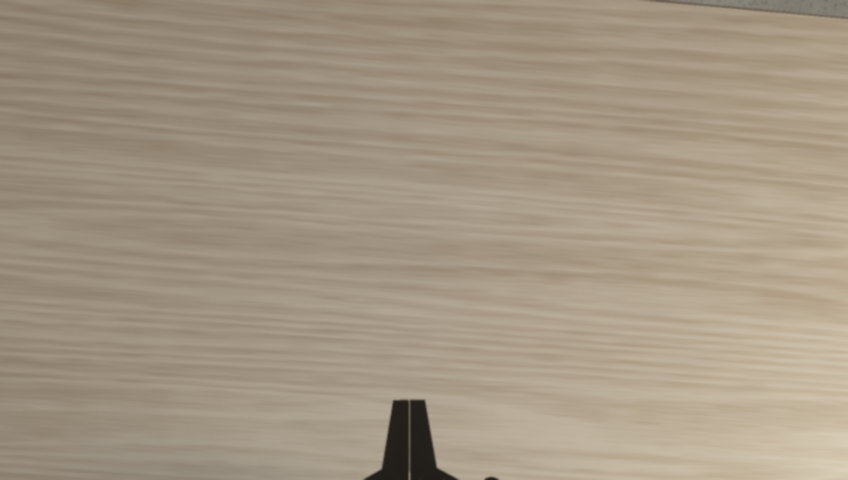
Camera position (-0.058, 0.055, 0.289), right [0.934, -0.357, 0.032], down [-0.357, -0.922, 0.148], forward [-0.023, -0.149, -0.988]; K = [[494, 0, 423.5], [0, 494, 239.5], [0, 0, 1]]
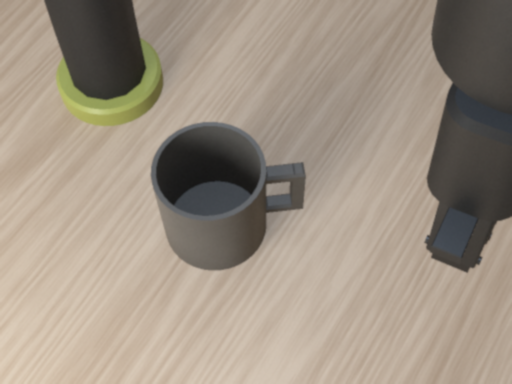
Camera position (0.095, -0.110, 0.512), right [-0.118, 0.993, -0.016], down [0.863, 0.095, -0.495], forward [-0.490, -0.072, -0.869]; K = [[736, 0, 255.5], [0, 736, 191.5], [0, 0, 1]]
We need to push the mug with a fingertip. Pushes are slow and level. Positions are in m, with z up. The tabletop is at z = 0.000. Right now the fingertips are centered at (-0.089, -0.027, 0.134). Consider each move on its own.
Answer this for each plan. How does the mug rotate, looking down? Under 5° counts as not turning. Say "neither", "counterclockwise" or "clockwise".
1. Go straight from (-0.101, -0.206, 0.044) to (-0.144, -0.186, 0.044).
neither
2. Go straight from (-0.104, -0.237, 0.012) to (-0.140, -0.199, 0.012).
neither
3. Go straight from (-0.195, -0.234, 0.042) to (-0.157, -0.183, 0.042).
counterclockwise
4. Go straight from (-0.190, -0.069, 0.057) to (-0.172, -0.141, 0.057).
neither
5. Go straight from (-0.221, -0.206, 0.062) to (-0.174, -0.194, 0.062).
counterclockwise
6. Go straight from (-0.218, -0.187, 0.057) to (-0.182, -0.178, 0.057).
neither
